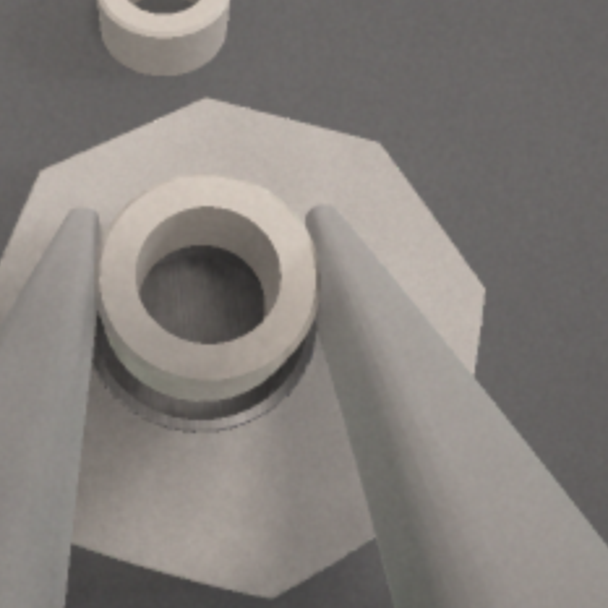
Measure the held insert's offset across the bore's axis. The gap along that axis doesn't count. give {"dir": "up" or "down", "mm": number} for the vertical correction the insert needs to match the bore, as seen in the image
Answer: {"dir": "down", "mm": 1.2}

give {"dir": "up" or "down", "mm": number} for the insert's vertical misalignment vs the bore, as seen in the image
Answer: {"dir": "up", "mm": 1.2}

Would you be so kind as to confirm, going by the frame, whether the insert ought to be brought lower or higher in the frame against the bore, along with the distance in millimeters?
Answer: Lower, 1.2 mm
